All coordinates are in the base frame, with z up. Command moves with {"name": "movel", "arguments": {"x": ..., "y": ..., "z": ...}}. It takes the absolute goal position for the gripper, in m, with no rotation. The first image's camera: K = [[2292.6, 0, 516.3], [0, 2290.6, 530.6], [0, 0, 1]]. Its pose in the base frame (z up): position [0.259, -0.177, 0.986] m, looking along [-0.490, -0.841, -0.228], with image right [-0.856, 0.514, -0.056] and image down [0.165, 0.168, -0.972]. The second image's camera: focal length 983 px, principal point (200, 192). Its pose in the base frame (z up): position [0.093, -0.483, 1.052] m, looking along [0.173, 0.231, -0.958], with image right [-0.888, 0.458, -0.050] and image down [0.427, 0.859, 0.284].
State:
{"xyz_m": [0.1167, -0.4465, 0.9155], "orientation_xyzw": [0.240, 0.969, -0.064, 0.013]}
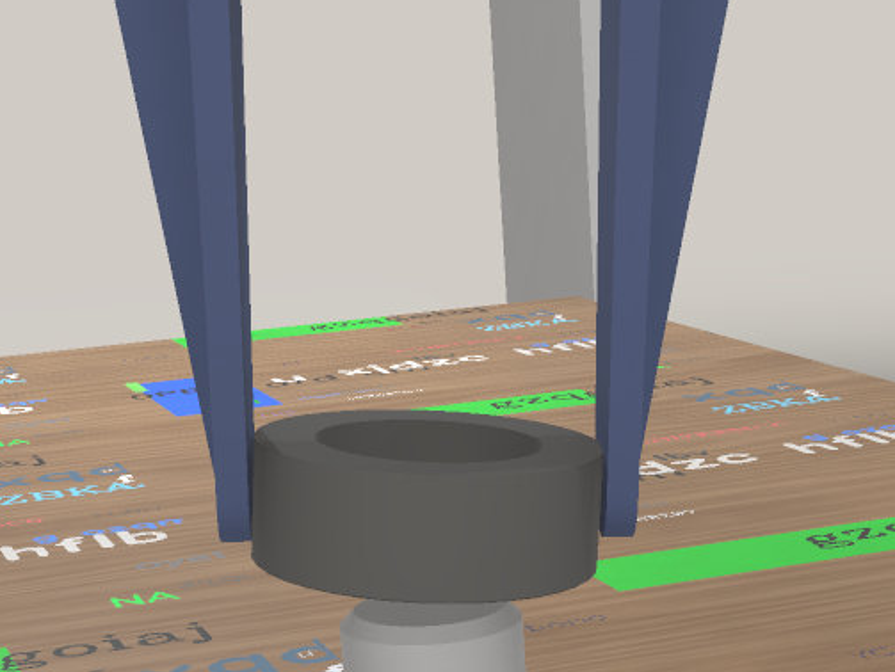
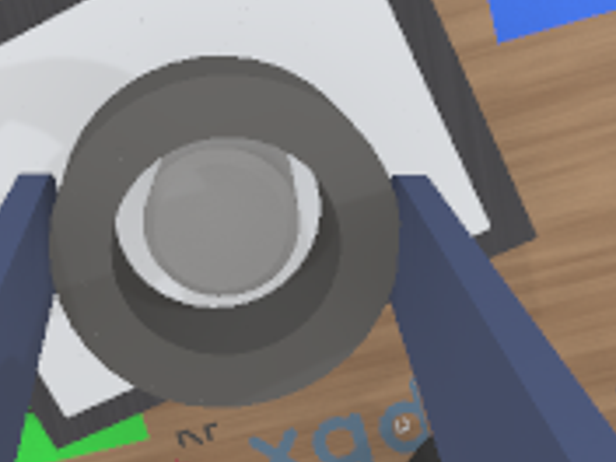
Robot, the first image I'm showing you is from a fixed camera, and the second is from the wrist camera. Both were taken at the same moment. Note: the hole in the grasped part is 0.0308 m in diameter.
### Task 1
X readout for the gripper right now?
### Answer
0.1167

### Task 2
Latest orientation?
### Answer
[0.240, 0.969, -0.064, 0.013]
